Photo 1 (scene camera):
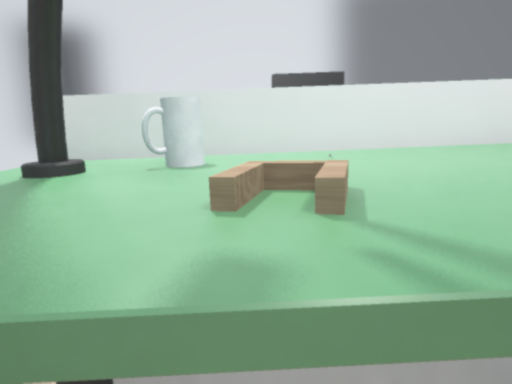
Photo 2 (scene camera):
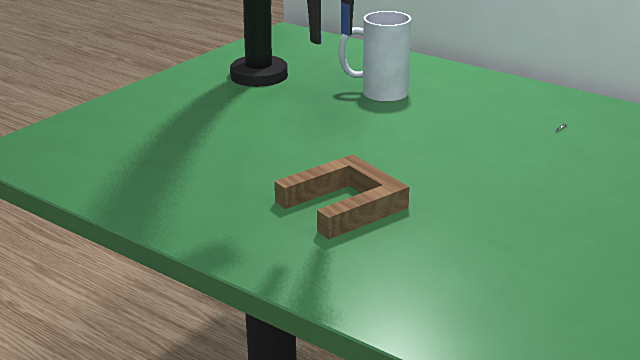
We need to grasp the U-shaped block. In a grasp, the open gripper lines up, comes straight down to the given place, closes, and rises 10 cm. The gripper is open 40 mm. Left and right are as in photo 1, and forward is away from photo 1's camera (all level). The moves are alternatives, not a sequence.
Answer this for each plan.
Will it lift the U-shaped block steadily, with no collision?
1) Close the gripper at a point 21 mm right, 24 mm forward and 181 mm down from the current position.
Yes.
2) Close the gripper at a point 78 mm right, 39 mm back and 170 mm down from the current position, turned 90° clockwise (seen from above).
Yes.
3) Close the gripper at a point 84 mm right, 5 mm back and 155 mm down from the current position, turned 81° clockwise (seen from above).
No.
